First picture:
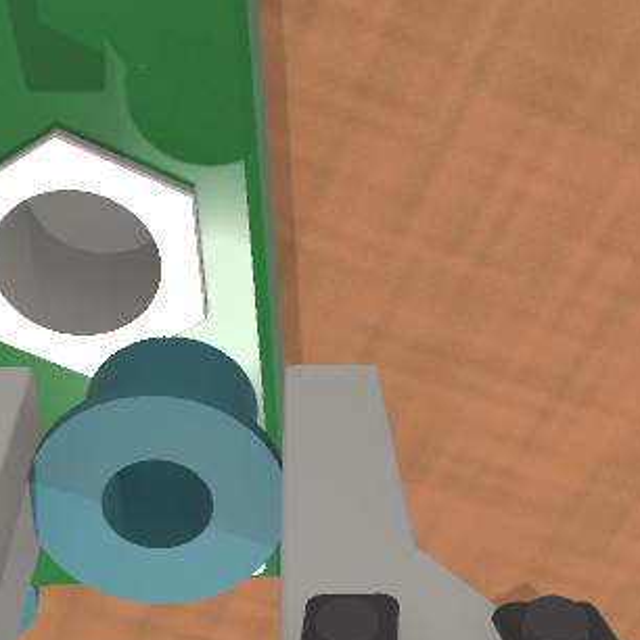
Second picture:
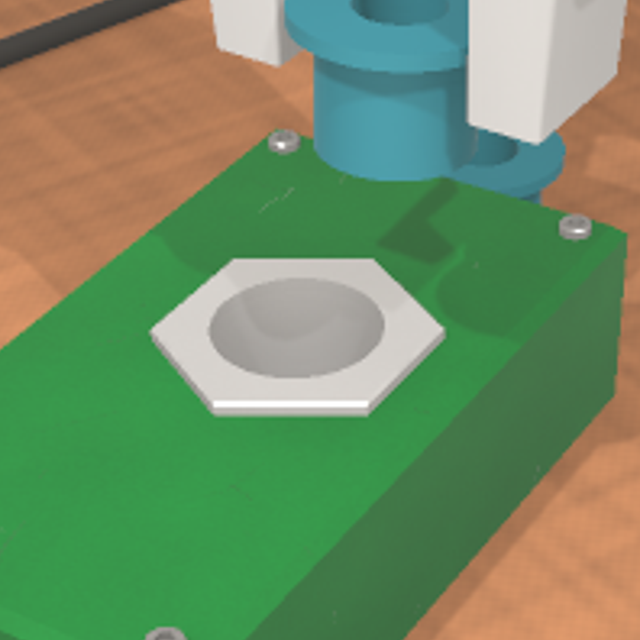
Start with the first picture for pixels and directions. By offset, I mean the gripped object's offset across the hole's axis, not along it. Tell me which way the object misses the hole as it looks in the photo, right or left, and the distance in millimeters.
Right, 15 millimeters
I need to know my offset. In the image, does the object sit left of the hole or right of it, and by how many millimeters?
Right of it, 15 mm
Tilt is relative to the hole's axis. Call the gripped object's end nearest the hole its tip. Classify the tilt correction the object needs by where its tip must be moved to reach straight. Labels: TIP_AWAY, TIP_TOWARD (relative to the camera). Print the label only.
TIP_TOWARD
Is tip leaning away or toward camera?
away
